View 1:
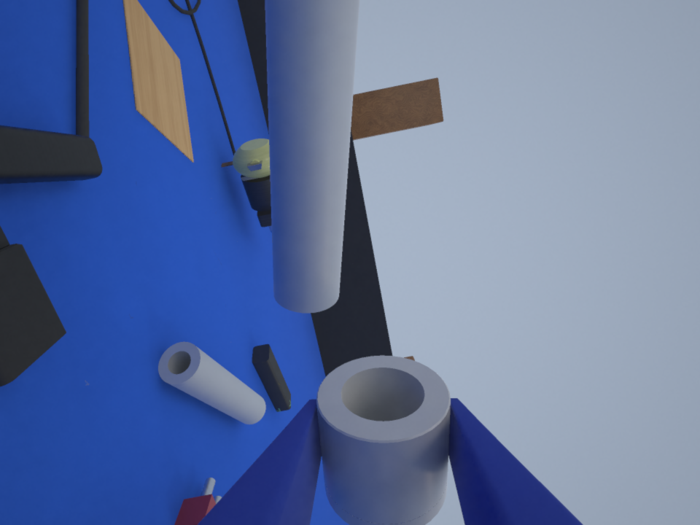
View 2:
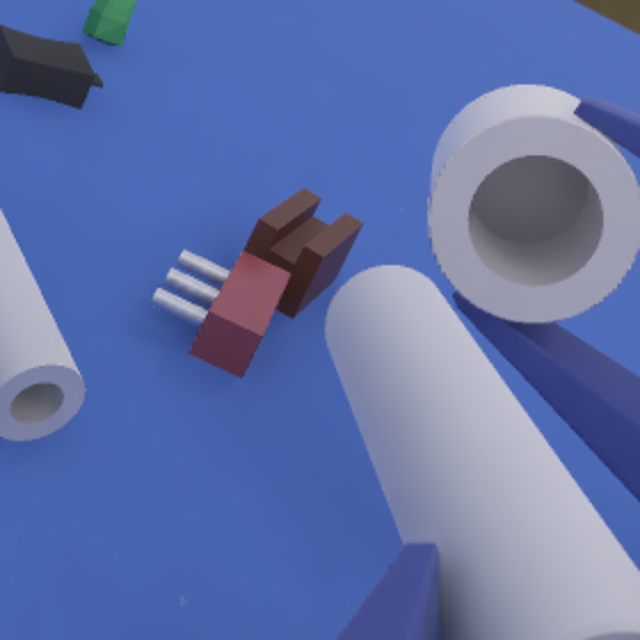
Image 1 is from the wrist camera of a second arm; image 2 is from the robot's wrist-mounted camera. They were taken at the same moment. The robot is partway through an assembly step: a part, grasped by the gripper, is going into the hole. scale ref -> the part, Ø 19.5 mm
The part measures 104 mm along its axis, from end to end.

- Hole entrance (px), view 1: (382,391)
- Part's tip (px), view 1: (306,292)
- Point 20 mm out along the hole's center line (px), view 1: (380,329)
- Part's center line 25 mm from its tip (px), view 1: (308,217)
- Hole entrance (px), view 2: (535,221)
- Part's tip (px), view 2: (387,325)
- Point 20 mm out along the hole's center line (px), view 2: (543,254)
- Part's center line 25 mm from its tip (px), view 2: (418,383)
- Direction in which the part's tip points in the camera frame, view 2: [-0.22, -0.17, 0.96]
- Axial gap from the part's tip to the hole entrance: 24.3 mm
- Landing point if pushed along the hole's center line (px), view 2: (394,277)
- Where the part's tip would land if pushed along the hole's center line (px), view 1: (313,362)
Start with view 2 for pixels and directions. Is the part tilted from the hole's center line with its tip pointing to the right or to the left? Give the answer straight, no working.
Left
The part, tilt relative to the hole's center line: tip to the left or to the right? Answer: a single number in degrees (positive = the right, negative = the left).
-13.0
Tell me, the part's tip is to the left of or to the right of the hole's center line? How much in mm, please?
24.7 mm left
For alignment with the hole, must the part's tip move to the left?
No
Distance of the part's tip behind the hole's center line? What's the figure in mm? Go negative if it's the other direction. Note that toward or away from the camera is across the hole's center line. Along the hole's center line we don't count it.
9.7
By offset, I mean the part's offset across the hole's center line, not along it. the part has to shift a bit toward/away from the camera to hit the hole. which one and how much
toward, 9.7 mm
